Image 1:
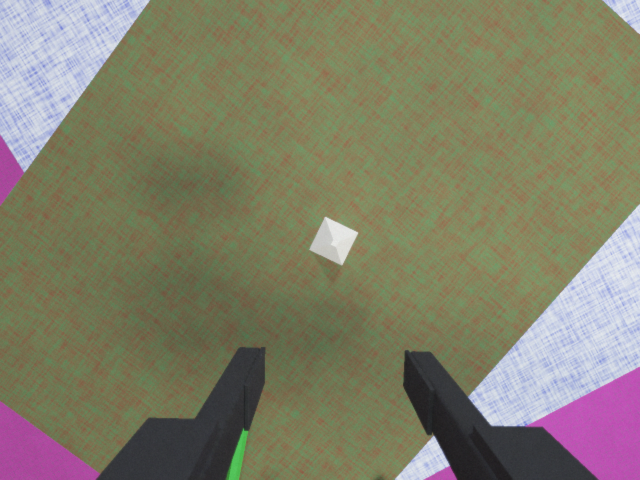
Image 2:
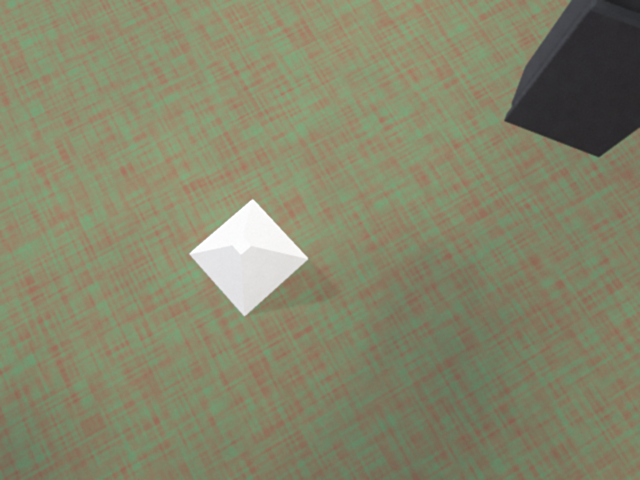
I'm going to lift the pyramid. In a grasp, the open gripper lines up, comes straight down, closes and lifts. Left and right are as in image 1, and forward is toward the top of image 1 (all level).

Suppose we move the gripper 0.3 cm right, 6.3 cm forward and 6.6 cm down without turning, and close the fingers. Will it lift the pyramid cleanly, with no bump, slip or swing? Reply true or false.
false

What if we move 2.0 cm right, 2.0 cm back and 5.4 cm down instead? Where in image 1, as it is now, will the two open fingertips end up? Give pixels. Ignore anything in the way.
(305, 354) and (409, 356)

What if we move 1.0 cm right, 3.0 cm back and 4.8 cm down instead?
(292, 373) and (398, 375)

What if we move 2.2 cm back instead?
(265, 403) and (402, 406)

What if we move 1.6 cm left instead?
(235, 364) and (374, 368)

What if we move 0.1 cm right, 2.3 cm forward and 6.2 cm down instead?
(281, 294) and (383, 296)

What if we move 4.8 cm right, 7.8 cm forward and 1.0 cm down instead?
(352, 222) and (487, 225)

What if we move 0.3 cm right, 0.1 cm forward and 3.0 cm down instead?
(278, 341) and (395, 343)
